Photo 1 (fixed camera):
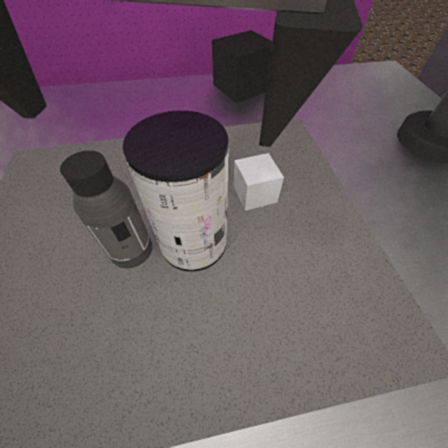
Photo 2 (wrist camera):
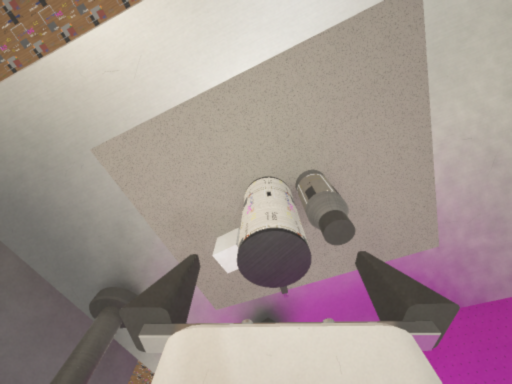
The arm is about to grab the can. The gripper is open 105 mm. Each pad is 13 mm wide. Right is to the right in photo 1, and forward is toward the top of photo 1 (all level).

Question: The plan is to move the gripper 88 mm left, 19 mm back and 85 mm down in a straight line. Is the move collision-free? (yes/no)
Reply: yes
